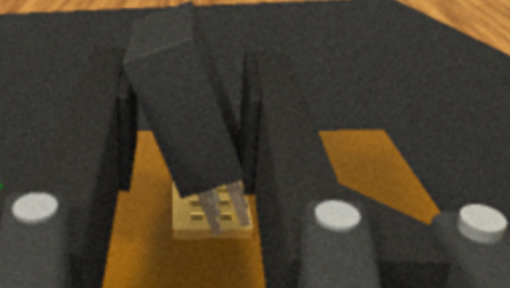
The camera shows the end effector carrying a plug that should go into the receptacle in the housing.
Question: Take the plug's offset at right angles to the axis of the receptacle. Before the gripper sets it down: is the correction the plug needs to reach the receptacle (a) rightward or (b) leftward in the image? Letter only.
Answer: b
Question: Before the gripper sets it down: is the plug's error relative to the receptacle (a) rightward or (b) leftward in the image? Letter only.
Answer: a
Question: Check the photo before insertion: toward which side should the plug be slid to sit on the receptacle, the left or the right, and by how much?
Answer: The left, 3.8 mm
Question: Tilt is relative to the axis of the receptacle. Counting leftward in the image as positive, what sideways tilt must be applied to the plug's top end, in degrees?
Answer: -20°
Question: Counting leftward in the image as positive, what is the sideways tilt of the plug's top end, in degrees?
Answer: 20°
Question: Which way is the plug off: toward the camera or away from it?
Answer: Toward the camera, 6.0 mm.
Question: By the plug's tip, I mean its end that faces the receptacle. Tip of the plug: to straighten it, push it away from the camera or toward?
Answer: Toward
